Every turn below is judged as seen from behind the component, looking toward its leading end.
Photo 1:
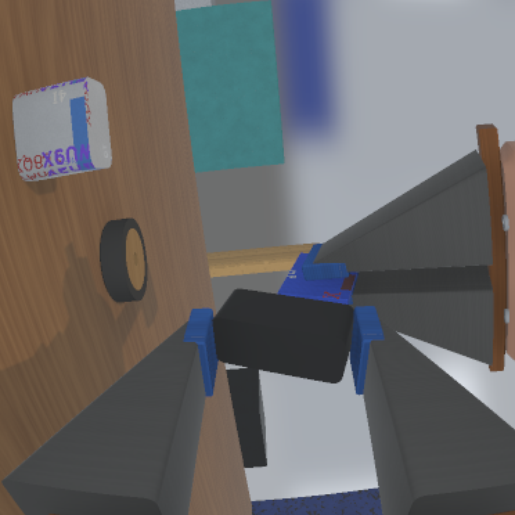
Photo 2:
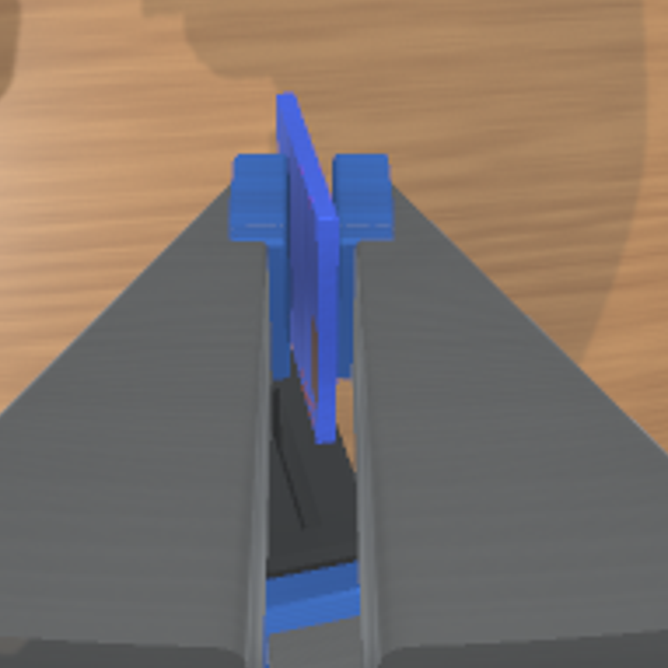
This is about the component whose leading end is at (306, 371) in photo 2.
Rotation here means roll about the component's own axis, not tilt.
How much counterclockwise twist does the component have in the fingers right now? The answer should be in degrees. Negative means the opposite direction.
11
